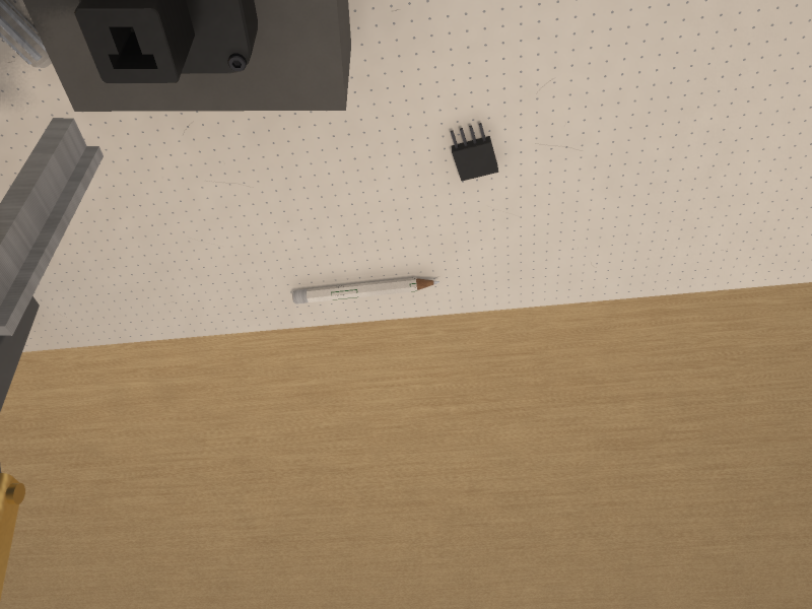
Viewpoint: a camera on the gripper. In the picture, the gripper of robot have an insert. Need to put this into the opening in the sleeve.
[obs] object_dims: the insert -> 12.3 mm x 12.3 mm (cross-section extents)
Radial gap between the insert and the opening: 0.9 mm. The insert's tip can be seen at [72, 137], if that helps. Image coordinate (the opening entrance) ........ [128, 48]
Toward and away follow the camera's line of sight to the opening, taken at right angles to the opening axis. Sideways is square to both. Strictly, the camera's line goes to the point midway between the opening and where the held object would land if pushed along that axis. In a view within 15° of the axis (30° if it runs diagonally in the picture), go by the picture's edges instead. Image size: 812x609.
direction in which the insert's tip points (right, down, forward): [0.04, -0.78, 0.62]

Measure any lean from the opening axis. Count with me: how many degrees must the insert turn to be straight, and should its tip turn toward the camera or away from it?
2 degrees, away from the camera.
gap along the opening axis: 43.6 mm

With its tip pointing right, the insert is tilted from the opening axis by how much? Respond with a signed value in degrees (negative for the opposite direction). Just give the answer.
2
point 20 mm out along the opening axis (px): [110, 85]
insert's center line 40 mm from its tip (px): [10, 246]
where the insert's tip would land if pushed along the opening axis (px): [116, 48]

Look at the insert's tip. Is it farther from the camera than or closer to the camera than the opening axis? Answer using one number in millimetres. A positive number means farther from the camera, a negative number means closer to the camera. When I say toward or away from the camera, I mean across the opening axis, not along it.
2.5

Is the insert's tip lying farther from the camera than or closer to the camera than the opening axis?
farther
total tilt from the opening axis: 3 degrees
